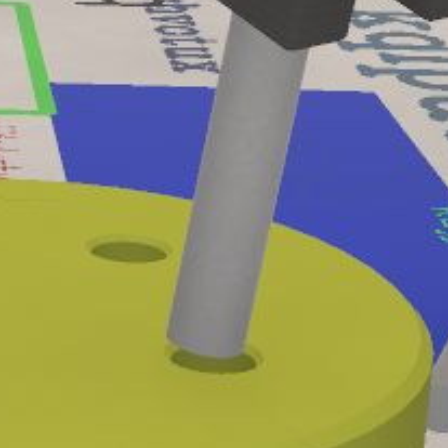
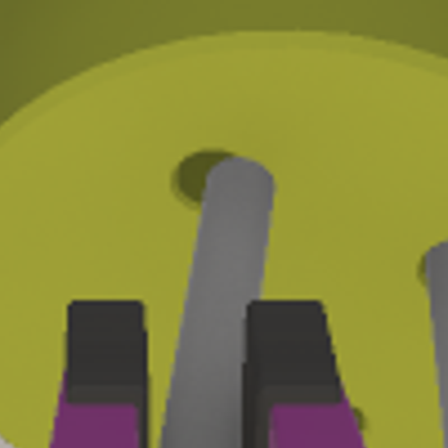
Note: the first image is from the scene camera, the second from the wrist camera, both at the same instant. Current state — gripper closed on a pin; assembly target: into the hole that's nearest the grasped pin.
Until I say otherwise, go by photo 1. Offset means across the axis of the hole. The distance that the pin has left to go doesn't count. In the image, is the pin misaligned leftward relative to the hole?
Yes
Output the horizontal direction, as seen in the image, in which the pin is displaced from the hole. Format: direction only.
left
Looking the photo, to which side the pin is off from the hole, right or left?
Left
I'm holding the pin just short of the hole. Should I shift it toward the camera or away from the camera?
I should shift it away from the camera.
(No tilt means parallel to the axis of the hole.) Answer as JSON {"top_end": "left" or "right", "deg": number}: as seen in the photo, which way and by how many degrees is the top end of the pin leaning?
{"top_end": "right", "deg": 7}
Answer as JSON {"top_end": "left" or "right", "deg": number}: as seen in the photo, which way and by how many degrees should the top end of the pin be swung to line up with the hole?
{"top_end": "left", "deg": 7}
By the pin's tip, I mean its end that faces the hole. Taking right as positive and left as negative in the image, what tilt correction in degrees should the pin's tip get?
7°
